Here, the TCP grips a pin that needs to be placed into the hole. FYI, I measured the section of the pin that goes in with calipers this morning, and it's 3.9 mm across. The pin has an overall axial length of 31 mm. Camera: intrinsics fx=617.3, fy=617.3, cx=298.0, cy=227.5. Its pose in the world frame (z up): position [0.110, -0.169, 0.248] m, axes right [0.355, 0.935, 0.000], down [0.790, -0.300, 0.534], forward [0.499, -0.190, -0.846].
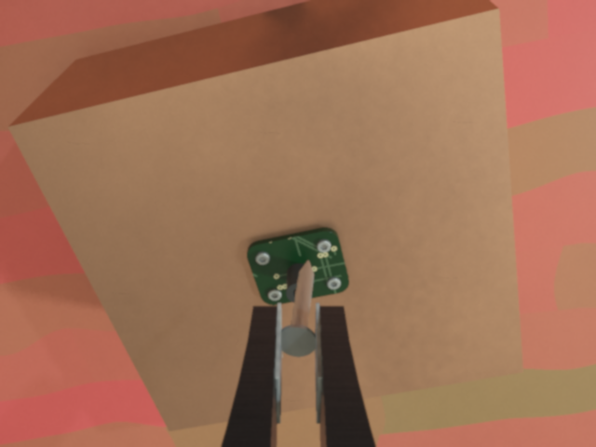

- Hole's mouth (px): (299, 293)
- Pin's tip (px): (308, 261)
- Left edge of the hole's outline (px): (292, 293)
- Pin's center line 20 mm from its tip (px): (301, 310)
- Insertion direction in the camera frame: [0.00, -0.53, 0.85]
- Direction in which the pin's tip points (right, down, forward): [0.09, -0.53, 0.84]
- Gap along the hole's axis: 33.0 mm
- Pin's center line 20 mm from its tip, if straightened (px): (309, 310)
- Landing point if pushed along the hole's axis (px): (306, 199)
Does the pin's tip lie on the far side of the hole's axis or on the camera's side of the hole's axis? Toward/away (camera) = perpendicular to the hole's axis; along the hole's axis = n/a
Camera's side
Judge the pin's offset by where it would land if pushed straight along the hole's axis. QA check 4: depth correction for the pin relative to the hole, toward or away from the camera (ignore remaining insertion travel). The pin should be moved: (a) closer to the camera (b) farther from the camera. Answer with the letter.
b
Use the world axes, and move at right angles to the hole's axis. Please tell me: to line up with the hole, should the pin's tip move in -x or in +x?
+x
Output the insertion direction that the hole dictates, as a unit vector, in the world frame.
[0.00, 0.00, -1.00]
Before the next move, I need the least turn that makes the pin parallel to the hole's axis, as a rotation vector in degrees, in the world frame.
[-5, 2, 0]
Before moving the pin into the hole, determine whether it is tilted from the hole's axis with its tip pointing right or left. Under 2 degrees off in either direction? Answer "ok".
Right
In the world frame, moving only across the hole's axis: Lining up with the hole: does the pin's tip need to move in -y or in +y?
-y
